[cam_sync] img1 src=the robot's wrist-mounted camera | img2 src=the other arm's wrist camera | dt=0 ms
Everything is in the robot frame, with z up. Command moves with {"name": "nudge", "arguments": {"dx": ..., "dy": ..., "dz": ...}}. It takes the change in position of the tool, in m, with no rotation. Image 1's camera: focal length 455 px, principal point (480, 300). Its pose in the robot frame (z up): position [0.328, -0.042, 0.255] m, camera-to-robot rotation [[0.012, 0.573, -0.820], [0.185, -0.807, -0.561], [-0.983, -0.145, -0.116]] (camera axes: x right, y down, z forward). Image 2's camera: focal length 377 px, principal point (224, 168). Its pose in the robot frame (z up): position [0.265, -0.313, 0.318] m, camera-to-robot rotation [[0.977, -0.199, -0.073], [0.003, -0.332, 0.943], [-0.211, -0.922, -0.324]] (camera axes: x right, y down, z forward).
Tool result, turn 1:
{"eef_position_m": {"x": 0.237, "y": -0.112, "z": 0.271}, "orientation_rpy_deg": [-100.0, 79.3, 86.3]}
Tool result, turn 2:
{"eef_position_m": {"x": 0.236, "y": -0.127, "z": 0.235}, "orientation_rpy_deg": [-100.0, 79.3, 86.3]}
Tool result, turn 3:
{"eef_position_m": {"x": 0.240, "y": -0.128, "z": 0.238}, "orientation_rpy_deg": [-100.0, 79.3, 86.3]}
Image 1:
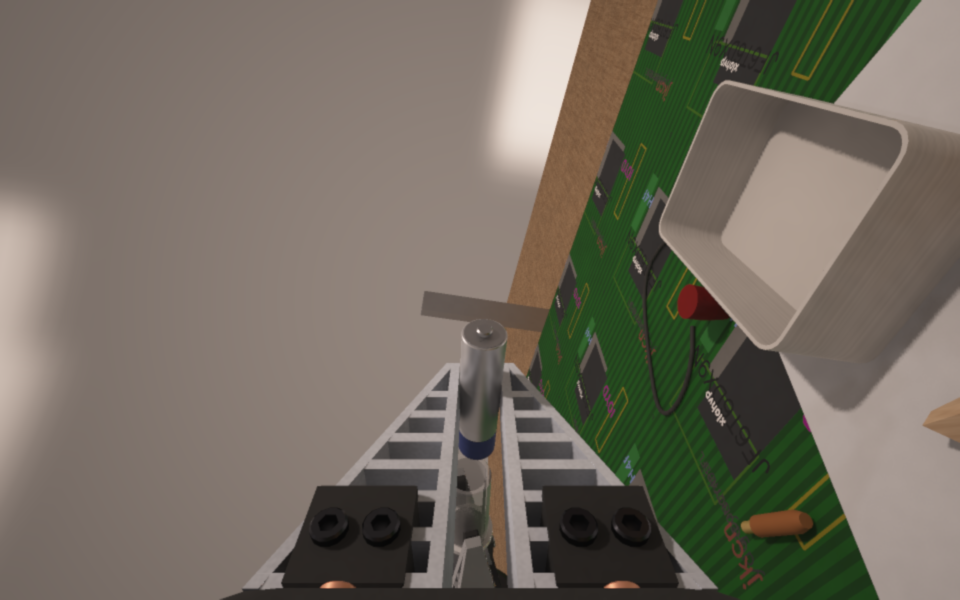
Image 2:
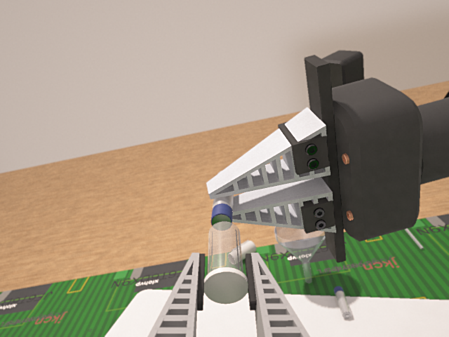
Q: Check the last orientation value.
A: [-100.0, 79.3, 86.3]
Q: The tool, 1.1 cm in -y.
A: {"name": "nudge", "arguments": {"dx": 0.000, "dy": -0.011, "dz": 0.000}}
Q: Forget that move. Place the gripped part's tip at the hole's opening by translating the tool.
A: {"name": "nudge", "arguments": {"dx": 0.002, "dy": -0.012, "dz": 0.000}}
